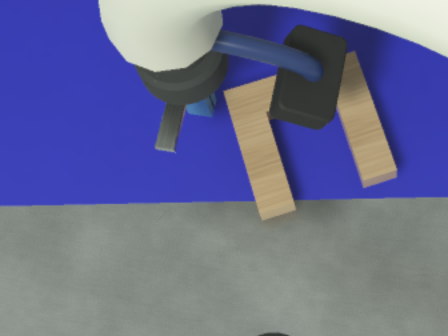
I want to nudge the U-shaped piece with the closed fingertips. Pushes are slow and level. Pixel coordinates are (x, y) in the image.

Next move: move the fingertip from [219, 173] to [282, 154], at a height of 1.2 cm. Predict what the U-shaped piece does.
It slides, and turns counterclockwise by about 10° (seen from above).
